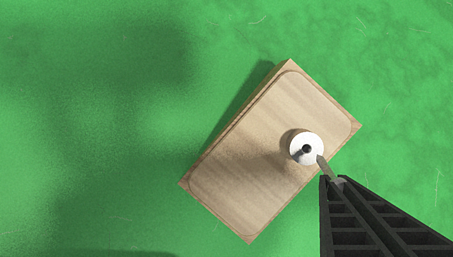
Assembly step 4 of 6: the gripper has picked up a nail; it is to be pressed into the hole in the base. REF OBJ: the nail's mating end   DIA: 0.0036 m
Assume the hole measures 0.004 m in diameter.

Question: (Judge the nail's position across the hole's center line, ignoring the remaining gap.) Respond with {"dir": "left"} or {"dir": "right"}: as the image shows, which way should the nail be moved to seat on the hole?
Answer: {"dir": "left"}

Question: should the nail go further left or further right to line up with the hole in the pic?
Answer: further left

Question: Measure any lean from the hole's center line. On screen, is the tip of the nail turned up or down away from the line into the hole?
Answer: up
